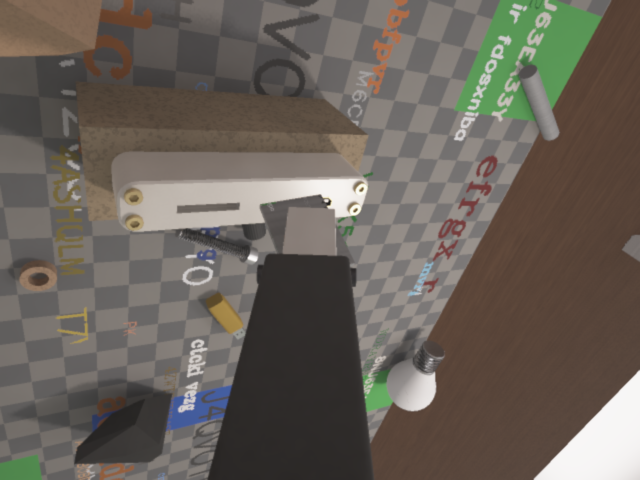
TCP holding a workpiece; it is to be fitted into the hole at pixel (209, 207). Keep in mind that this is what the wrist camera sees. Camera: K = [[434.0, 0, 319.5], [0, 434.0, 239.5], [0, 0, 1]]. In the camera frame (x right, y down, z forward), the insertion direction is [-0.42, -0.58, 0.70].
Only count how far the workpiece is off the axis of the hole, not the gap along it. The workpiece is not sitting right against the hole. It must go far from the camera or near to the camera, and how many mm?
Far from the camera, by 3 mm.

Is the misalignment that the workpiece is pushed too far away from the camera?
No

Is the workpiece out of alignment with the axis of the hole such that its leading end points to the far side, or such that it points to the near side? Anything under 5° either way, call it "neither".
near side

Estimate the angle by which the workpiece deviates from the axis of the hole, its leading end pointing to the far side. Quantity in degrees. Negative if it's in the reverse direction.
-16

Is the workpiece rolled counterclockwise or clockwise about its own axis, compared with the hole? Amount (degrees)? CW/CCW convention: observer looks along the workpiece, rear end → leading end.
8° counterclockwise

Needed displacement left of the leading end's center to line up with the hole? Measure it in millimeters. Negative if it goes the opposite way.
29

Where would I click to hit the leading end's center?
[290, 200]

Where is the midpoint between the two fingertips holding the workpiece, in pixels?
[311, 234]

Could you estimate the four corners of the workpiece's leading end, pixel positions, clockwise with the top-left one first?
[259, 203], [321, 193], [320, 197], [259, 207]

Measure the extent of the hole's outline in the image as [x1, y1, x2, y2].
[176, 202, 240, 213]

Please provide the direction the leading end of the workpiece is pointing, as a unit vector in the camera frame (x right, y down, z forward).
[-0.36, -0.79, 0.49]

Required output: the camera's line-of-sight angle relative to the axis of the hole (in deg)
35

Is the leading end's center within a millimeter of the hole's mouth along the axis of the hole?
no

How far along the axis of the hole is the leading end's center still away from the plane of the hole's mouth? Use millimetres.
25 mm

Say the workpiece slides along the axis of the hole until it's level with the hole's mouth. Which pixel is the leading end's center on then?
[267, 168]

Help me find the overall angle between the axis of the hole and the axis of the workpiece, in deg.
17
